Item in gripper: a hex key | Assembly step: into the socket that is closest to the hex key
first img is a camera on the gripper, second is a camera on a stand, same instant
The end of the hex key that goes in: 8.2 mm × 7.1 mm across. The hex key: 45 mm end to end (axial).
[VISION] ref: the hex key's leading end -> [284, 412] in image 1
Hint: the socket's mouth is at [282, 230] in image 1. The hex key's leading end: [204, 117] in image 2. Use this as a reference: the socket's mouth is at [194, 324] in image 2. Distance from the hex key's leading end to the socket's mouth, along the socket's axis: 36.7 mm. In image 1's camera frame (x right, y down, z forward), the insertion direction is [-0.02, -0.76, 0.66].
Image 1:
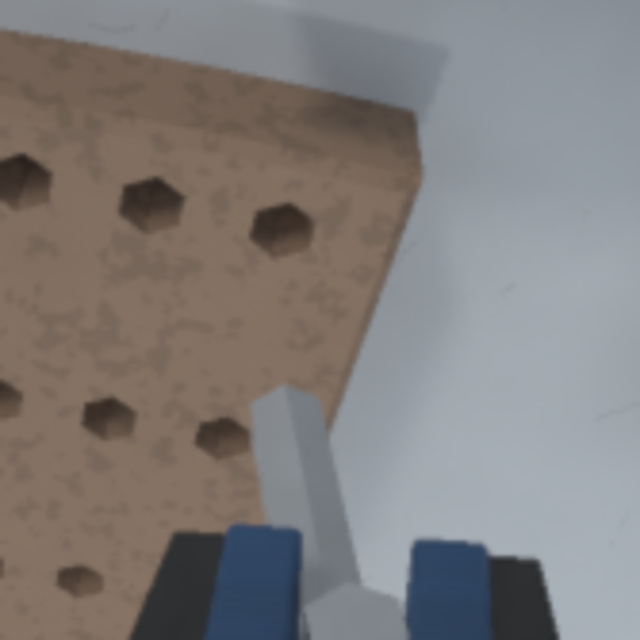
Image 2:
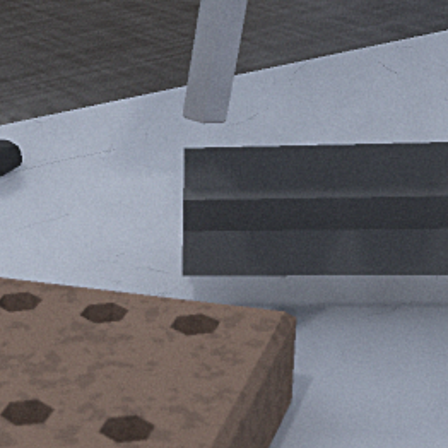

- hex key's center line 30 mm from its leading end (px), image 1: [328, 634]
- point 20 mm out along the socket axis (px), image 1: [279, 330]
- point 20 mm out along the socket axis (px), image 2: [196, 218]
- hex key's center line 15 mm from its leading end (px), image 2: [219, 25]
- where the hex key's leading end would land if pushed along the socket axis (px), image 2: [200, 317]
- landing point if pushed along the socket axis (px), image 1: [288, 212]

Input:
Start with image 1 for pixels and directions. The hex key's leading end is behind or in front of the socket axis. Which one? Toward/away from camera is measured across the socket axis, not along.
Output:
in front

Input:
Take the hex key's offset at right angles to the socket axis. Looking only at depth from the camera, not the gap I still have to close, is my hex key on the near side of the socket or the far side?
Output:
It's on the near side.

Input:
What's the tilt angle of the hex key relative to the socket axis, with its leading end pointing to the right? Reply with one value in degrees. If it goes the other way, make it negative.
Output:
-8

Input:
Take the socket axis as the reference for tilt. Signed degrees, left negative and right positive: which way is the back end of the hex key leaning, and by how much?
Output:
+8°

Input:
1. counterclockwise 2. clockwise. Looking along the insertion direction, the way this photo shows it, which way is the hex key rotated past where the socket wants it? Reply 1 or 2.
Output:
1

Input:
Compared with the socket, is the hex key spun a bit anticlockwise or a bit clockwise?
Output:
anticlockwise

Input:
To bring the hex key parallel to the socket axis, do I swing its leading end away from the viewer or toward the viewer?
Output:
toward

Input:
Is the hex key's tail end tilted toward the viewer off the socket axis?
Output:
yes
